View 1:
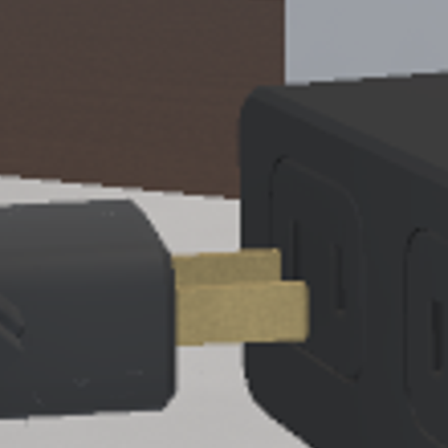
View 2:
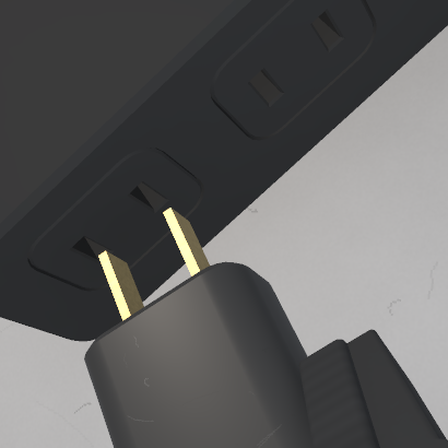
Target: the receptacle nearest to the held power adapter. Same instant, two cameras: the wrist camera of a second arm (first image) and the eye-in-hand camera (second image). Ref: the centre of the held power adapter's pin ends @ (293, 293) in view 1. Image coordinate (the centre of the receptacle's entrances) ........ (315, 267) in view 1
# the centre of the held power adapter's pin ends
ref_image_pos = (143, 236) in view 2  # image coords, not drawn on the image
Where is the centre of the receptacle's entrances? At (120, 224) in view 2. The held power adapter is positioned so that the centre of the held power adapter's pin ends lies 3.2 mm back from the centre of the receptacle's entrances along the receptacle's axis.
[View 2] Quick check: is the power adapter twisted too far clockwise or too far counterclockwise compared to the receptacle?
clockwise
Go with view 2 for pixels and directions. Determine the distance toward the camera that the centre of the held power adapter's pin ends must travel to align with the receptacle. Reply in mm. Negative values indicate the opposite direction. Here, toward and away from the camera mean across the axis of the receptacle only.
+1.8
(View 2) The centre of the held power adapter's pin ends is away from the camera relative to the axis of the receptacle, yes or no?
Yes
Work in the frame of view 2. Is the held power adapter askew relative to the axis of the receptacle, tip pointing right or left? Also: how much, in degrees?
Right, 9 deg
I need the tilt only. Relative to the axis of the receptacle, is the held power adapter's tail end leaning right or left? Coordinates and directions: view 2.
Left
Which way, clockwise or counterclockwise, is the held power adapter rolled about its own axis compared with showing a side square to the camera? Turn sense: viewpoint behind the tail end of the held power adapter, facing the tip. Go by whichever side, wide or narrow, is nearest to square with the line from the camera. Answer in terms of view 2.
Counterclockwise
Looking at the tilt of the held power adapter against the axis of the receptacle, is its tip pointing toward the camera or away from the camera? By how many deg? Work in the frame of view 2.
Toward, 3 deg
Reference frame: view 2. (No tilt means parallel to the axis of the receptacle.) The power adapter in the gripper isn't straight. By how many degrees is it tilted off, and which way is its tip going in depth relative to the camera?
3°, tip toward the camera
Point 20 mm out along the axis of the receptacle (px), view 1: (147, 283)
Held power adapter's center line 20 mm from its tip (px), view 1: (117, 303)
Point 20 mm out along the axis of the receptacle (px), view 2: (179, 315)
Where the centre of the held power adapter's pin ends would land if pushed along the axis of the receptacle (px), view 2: (134, 223)
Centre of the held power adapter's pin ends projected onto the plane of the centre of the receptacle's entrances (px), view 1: (320, 290)
